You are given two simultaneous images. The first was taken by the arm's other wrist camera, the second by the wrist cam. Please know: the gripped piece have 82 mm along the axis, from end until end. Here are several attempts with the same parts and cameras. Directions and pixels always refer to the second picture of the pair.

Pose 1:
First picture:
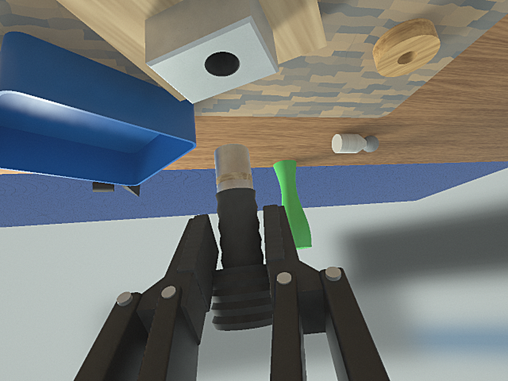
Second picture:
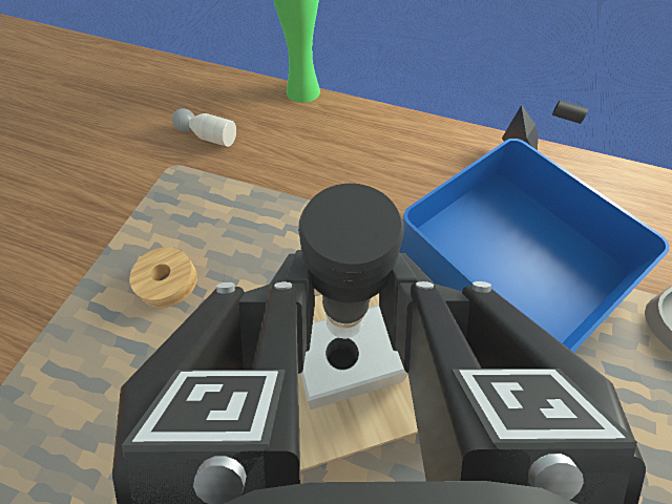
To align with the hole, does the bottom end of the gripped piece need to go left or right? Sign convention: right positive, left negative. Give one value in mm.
0.0
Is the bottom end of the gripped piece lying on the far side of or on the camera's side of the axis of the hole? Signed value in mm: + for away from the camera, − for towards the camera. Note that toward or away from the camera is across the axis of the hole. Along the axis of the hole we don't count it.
0.0
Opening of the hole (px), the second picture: [342, 353]
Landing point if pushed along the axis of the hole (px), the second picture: [342, 353]
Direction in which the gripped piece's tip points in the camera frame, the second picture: [-0.01, 0.52, 0.86]

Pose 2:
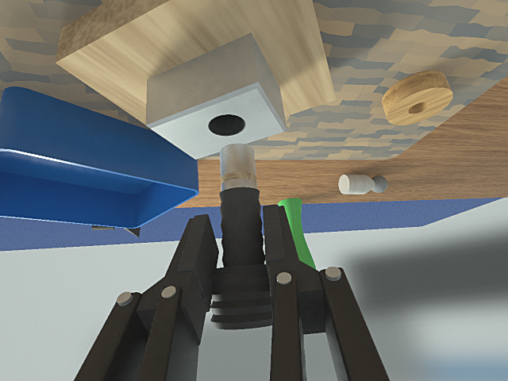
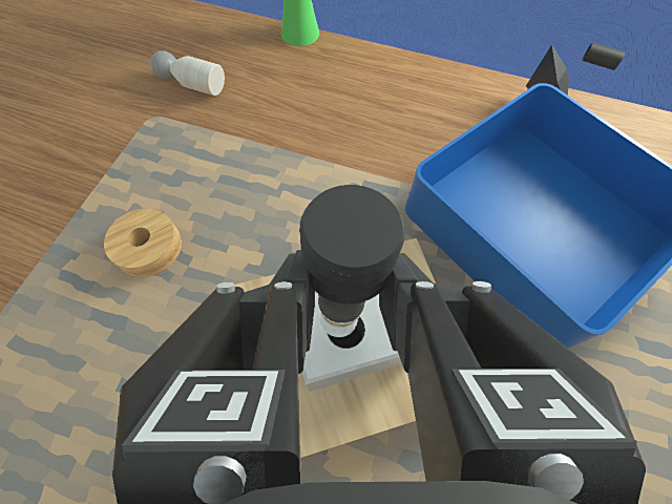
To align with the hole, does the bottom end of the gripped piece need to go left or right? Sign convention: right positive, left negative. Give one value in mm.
+3.9
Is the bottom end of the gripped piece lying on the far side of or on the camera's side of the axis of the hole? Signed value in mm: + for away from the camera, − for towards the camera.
+0.3
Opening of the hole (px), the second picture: [345, 329]
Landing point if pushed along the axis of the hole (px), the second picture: [338, 328]
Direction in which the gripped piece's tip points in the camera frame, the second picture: [-0.05, 0.50, 0.87]
